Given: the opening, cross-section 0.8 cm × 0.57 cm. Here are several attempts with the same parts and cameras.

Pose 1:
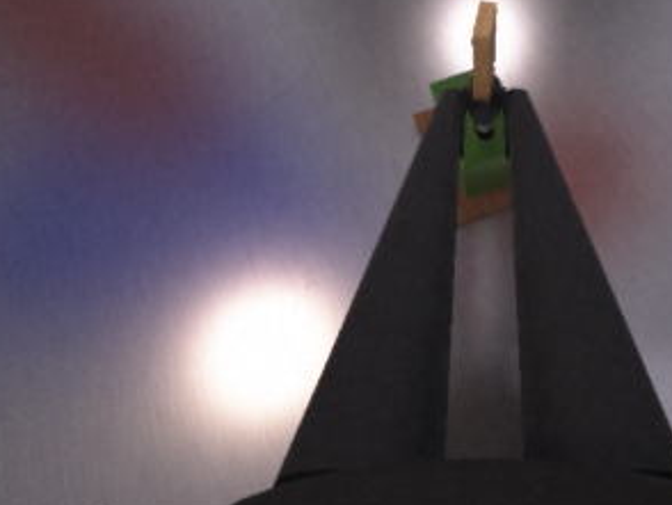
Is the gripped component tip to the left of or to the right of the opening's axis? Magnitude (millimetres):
0.0 mm

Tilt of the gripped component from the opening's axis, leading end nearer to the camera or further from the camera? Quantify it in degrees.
0.0 degrees

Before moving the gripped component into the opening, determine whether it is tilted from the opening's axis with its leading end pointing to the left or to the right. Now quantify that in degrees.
0.0 degrees

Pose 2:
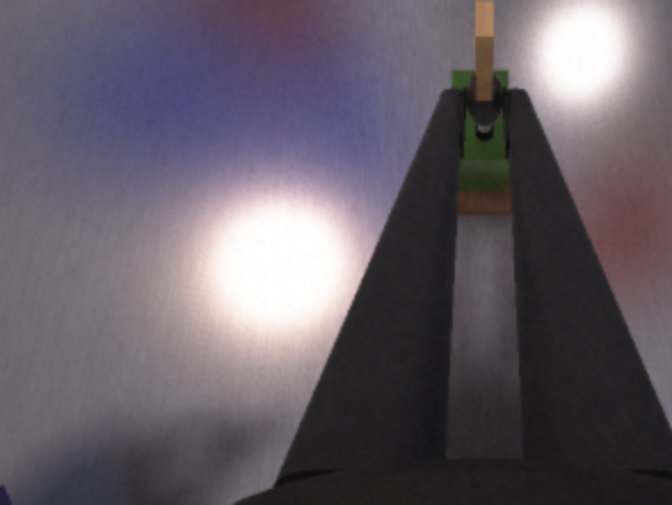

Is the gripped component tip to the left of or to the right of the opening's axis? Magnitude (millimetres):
0.0 mm

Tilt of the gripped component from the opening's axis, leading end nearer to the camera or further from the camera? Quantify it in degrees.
0.0 degrees

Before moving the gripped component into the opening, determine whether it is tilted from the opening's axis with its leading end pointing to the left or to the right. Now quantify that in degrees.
0.0 degrees

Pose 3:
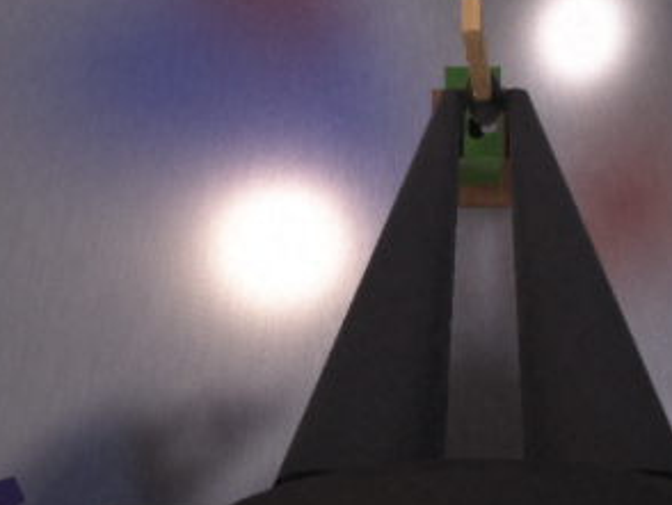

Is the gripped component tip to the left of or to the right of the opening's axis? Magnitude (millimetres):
4.1 mm right

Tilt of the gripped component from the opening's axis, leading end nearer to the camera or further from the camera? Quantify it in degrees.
4.6 degrees nearer

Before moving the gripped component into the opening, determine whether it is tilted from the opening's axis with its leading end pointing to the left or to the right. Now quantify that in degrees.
4.3 degrees right

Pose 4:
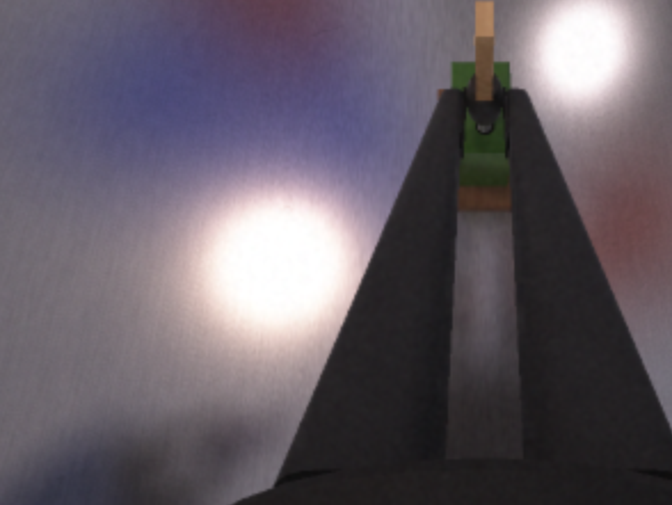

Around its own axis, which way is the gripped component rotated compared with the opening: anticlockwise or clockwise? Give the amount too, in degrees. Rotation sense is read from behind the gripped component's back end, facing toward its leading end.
0.0 degrees

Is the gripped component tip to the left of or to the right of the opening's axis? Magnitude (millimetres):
0.3 mm left

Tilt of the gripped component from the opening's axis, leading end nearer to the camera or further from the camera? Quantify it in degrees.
0.1 degrees nearer

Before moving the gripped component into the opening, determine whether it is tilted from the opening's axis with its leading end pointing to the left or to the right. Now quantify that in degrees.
0.1 degrees left

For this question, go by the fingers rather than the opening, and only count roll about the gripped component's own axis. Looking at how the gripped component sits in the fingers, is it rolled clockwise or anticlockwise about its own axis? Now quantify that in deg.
0.0 degrees

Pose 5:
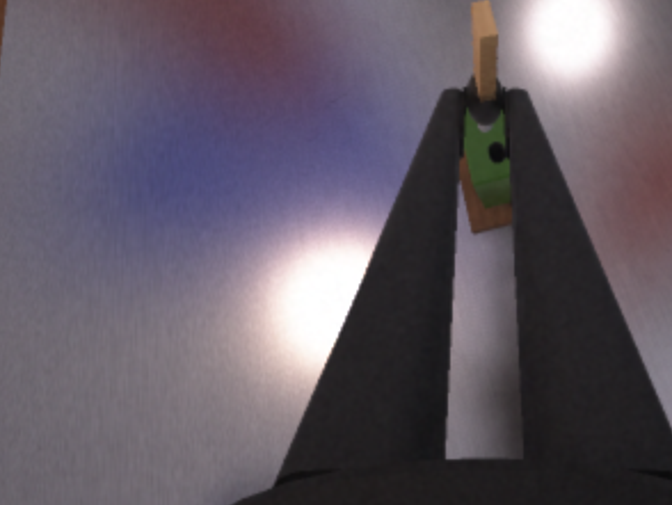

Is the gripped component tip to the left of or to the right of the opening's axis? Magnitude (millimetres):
0.9 mm left

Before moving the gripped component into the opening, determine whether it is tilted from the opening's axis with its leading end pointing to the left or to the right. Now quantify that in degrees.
7.2 degrees left

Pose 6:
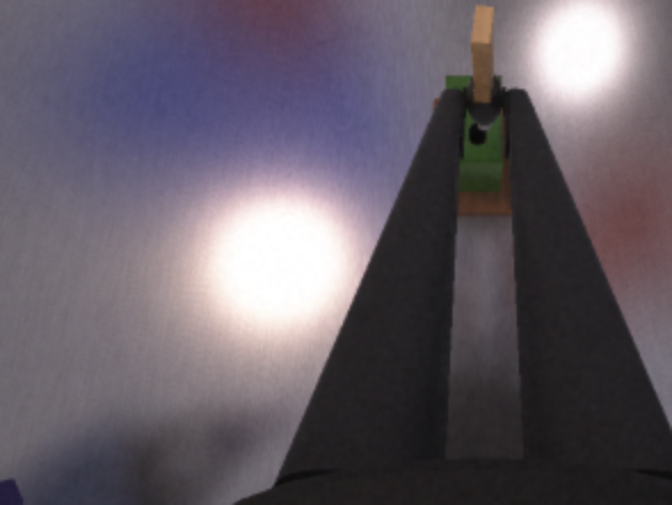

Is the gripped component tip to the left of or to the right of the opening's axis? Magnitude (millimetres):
2.6 mm right

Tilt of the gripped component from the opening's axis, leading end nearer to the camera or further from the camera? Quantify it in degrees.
1.5 degrees further

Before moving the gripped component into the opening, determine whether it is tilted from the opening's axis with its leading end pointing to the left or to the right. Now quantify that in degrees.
0.6 degrees right

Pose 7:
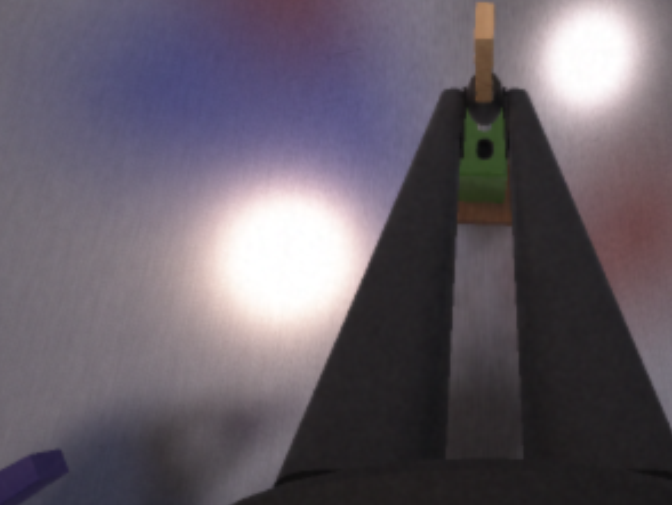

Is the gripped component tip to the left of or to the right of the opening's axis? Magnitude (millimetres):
0.1 mm left

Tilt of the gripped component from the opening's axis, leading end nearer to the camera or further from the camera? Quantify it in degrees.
0.4 degrees further

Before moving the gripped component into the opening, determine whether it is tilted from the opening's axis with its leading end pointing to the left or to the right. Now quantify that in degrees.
0.0 degrees

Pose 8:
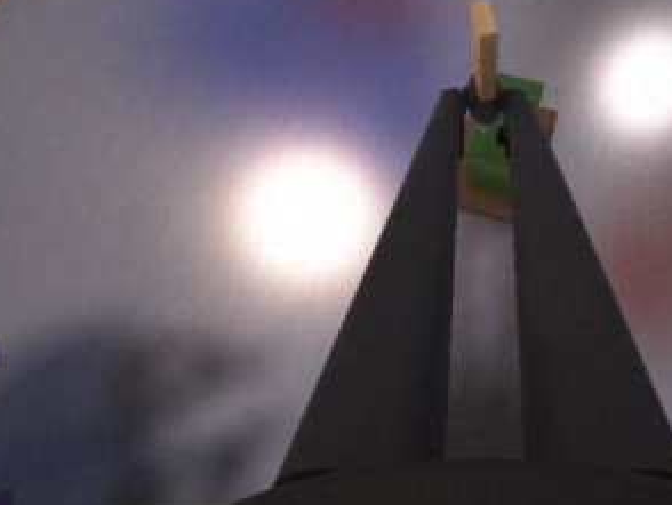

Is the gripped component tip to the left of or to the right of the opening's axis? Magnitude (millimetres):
7.2 mm left

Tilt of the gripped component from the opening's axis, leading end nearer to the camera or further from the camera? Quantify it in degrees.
0.5 degrees nearer

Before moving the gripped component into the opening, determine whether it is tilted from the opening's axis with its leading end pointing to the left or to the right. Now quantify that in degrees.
0.2 degrees right
